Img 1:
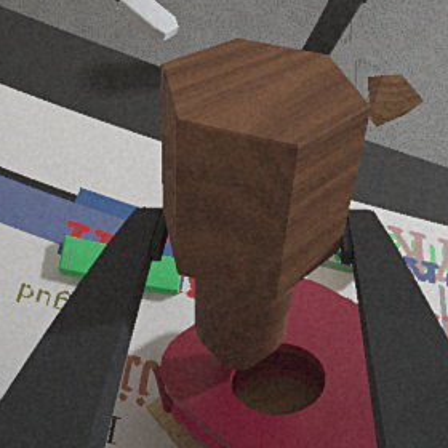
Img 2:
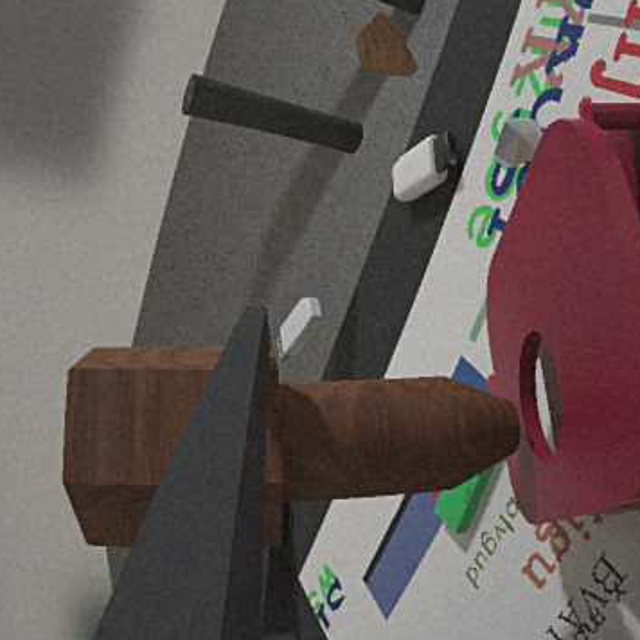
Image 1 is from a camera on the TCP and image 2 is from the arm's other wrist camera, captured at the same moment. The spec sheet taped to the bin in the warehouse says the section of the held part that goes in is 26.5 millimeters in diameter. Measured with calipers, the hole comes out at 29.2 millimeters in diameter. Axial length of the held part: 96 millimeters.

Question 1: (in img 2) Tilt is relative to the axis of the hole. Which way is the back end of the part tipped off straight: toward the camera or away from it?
The back end is tipped toward the camera.
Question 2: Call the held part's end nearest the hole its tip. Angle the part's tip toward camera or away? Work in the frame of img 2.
toward
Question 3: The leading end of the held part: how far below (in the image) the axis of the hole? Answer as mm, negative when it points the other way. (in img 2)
5.9
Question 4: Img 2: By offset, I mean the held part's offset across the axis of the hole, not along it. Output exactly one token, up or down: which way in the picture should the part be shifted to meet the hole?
up
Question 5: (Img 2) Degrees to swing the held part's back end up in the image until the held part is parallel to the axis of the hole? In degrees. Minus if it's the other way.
-1
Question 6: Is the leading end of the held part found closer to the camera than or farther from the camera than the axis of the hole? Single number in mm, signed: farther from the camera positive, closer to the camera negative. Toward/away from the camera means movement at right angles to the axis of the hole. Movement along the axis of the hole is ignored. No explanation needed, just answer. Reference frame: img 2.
12.6
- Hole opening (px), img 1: [277, 377]
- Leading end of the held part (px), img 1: [238, 353]
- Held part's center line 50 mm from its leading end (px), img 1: [247, 243]
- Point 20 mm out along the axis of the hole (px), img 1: [277, 335]
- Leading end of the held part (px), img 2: [509, 427]
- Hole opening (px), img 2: [538, 397]
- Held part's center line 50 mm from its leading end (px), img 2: [296, 442]
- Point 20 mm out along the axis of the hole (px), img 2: [449, 407]
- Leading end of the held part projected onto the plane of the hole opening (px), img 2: [525, 424]
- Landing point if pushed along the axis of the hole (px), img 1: [238, 361]
